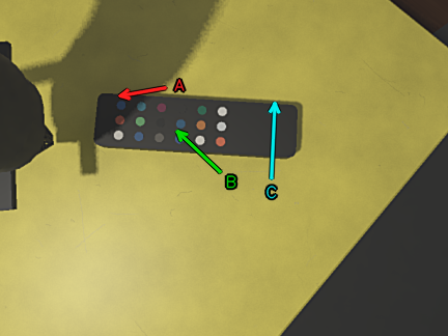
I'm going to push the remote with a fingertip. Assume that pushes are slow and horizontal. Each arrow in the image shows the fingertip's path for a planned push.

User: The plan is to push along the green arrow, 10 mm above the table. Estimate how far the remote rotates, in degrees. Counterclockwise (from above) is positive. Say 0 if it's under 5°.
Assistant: -8
